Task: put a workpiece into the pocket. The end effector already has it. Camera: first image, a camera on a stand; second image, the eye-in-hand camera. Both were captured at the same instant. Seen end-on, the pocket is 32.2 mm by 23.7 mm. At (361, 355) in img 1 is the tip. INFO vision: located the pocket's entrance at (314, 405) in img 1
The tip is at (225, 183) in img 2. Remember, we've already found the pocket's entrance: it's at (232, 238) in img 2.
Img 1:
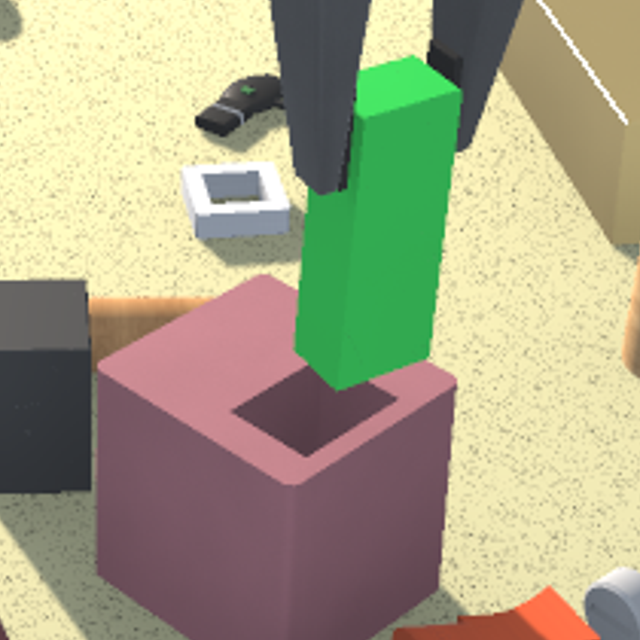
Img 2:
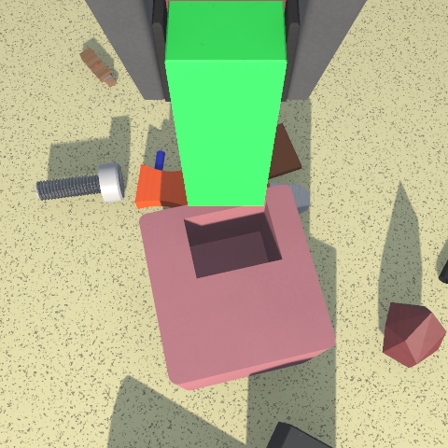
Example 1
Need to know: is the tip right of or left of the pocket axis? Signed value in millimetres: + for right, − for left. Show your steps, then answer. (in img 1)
Tip at (361, 355), pocket at (314, 405)
Gap along the axis ≈ 20.7 mm
Pushed straight in, it lands at (356, 430)
Its miss has a component of 42.9 px right
Scale that way ≈ 4.4 px/mm
Offset = 42.9 / 4.4 = 9.7 mm
=> +9.7
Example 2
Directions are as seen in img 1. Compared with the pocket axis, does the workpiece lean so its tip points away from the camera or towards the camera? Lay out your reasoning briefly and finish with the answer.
Tip at (361, 355)
50 mm back along its center line: (381, 166)
If it were straight, that would be at (373, 161)
The difference has a component of 4.5 px towards the camera
At about 2.37 px/mm, that's 4.5 / 2.37 = 1.9 mm
Its top leans asin(1.9 / 50) = 2° that way, so its tip points away from the camera
=> away
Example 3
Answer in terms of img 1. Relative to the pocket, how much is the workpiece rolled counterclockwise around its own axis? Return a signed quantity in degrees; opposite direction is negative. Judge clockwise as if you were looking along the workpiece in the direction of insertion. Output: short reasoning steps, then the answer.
Across its tip, its midline runs from (314, 371) to (406, 339)
Matched to the pocket, that would run from (323, 378) to (397, 332)
So it's rolled about 13° clockwise
=> -13
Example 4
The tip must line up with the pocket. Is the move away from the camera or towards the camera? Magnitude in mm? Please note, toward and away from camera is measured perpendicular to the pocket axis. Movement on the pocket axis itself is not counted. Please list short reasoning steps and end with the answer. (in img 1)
Img 1: tip at (361, 355), pocket at (314, 405)
Img 2: tip at (225, 183), pocket at (232, 238)
Let g be the gap along the axis, d the offset away from img 1's camera, and s the offset to the right in img 1
s ≈ 9.7 mm
In img 1 it looks 11.6 mm out along the axis: 0.81 g + 0.59 d - 0.01 s = 11.6
In img 2 it looks 18.6 mm out along the axis: 0.32 g - 0.78 d + 0.54 s = 18.6
Solving: g = 20.7 mm, d = -8.6 mm
=> 8.6 mm away
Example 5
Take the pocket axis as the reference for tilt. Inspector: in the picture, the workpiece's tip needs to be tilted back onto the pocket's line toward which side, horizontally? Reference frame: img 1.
Right
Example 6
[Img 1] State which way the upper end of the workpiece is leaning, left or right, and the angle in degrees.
Right, 2 degrees
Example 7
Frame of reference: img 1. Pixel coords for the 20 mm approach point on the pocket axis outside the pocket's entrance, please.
(318, 332)
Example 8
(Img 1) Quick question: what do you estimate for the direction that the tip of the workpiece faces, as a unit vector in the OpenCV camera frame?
[-0.03, 0.87, 0.48]
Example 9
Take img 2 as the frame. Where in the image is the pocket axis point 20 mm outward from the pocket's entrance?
(233, 219)
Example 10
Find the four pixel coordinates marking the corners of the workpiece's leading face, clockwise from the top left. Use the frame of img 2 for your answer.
(189, 162), (262, 162), (263, 206), (188, 206)
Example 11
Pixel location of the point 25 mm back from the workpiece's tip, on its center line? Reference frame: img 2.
(225, 144)
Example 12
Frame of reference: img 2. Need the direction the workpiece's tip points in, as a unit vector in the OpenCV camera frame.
[0.00, 0.36, 0.93]
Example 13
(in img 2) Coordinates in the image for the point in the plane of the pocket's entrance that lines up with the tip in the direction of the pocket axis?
(225, 206)
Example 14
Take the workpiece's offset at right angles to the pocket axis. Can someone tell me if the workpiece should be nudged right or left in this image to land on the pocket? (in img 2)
It should be nudged right.
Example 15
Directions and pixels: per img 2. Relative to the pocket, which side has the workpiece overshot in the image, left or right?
Left
